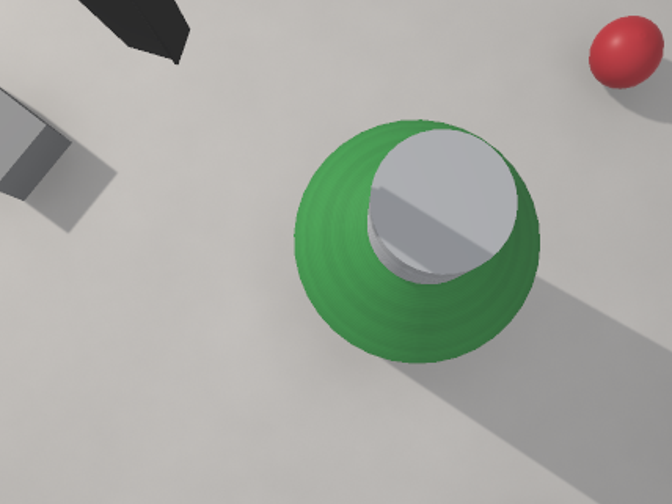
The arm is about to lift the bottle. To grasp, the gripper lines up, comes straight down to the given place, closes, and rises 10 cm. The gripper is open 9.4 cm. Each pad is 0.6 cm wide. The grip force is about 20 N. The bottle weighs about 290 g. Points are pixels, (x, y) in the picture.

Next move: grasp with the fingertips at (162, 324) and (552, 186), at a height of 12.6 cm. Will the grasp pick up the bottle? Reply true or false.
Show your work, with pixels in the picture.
Way in: clear.
The fingers overlap it by 2.1 cm from their tips.
Width at the pads: 3.0 cm
Once gripped, the pads press on it head-on.
Weight: about 290 g
Center of mass: (402, 260), 0.2 cm horizontally from the middle of where it's gripped
The pads can hold that.
Answer: true
